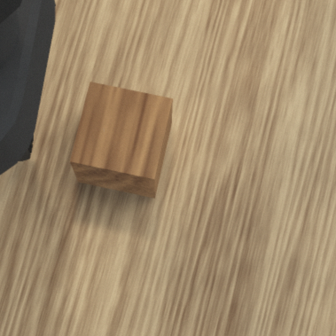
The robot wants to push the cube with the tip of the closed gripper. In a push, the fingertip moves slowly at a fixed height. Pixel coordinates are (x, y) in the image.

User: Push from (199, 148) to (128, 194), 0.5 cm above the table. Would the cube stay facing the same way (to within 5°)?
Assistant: No

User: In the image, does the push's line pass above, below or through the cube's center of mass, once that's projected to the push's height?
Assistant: Below it
